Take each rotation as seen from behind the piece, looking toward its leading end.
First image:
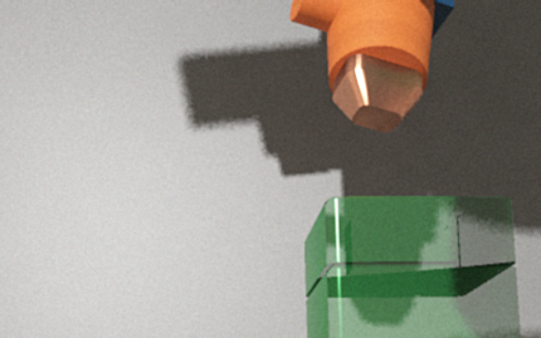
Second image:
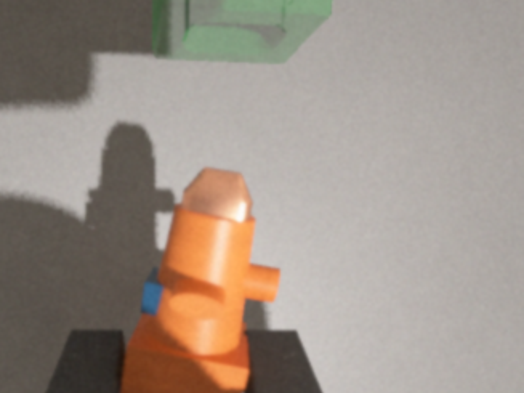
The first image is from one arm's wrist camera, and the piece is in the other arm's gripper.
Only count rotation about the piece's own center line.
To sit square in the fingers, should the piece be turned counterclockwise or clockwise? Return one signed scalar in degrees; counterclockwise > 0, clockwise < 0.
-6
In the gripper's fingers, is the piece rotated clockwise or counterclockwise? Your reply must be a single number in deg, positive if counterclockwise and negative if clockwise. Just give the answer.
6
